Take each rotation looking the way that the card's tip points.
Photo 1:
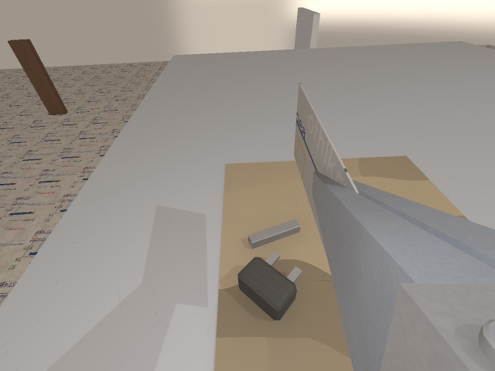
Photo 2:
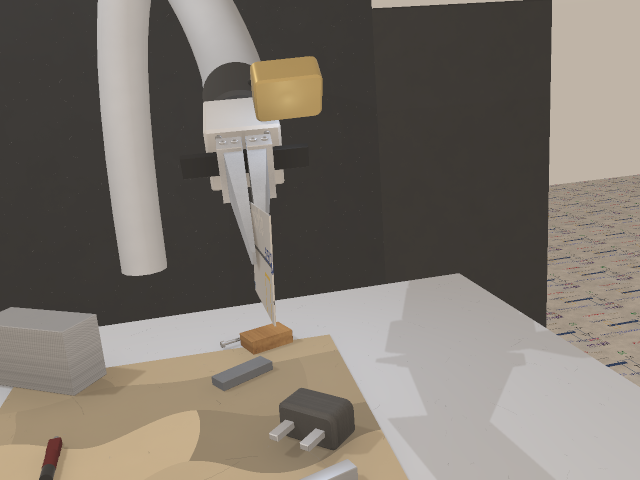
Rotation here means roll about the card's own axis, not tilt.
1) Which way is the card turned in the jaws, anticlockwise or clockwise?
anticlockwise
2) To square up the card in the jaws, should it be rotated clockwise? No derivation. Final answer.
yes
